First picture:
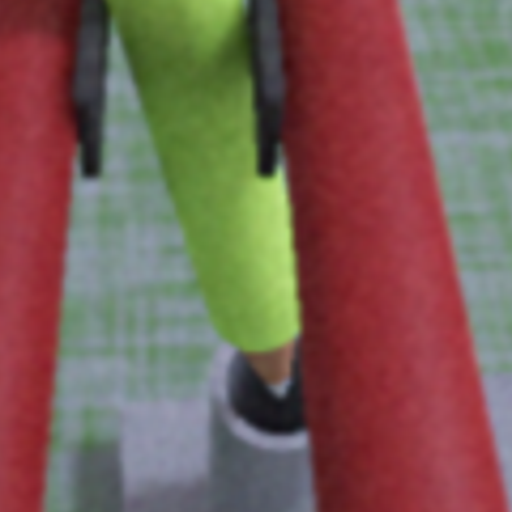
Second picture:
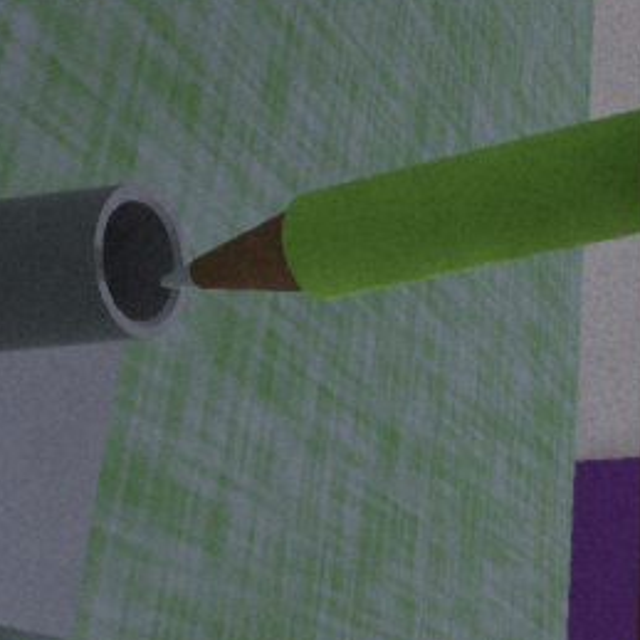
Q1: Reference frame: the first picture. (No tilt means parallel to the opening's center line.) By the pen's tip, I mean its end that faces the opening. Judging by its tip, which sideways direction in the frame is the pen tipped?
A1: Right
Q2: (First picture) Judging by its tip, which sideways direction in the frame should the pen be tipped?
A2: Left
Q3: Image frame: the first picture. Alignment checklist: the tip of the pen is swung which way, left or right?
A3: right
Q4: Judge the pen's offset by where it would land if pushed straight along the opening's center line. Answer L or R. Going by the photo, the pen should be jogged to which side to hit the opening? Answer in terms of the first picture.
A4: L
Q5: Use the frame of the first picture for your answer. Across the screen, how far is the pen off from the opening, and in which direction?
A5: 0.6 mm to the right
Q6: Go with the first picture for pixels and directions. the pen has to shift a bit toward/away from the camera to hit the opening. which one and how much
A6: away, 2.7 mm
